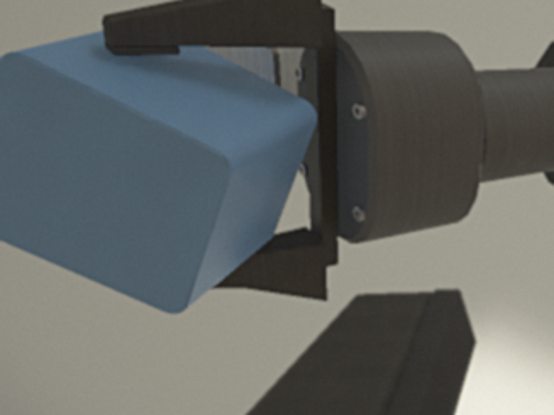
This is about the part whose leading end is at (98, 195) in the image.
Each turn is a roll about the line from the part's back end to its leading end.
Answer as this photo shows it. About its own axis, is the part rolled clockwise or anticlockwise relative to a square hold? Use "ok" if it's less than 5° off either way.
Clockwise
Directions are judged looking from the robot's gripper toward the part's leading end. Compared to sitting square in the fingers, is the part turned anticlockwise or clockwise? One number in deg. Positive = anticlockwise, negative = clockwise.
19
